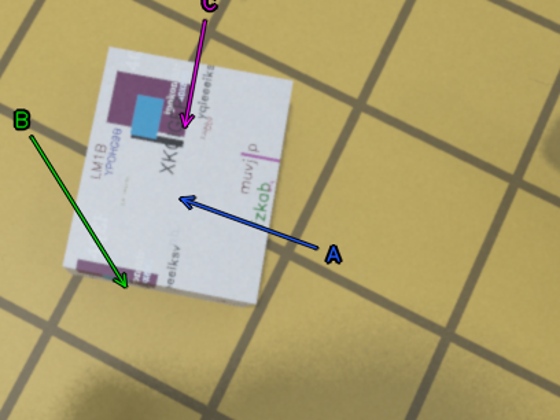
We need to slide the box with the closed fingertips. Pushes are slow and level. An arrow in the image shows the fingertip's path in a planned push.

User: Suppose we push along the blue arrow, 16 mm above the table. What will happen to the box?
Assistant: It slides, and turns clockwise by about 15° (seen from above).
